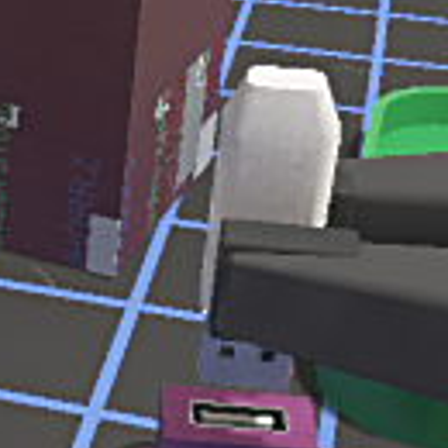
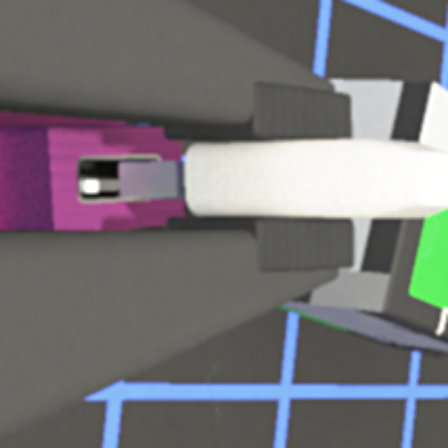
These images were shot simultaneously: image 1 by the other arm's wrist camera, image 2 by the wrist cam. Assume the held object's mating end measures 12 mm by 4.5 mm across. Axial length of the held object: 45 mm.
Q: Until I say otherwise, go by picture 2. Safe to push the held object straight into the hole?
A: No. Tilt the held object's back end 3° toward the bottom of the picture, pivoting on its tip. Roll it 4° counterclockwise, as seen from its back end. Then push it straight in.
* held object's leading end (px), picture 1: [242, 378]
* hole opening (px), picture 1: [238, 416]
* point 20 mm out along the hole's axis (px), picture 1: [257, 292]
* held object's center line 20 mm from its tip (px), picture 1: [260, 254]
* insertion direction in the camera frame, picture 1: [-0.01, 0.88, 0.48]
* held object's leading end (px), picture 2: [156, 181]
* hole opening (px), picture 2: [120, 178]
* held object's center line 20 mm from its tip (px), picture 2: [274, 180]
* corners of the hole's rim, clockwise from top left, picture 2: [78, 159], [158, 157], [160, 195], [80, 200]
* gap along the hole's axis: 6 mm
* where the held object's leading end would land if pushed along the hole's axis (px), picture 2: [122, 179]
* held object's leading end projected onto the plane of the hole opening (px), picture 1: [236, 416]
